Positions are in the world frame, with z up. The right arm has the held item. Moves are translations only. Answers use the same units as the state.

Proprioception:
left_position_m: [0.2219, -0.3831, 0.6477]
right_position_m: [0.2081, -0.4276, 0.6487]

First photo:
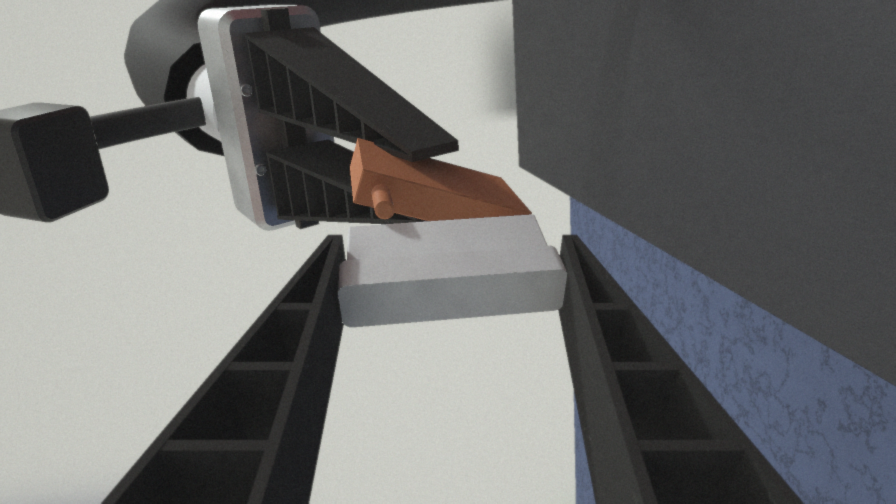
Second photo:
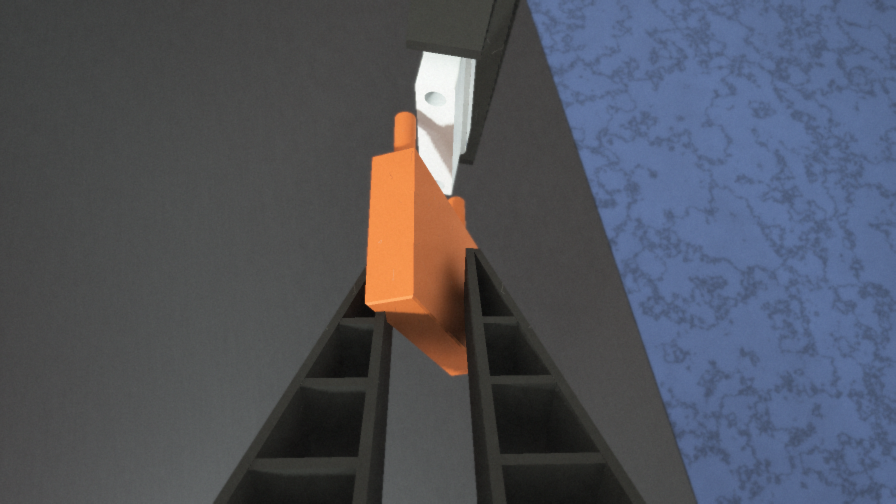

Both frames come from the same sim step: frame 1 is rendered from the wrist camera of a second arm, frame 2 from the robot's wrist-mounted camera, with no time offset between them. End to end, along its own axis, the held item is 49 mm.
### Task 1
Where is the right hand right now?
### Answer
[0.2081, -0.4276, 0.6487]
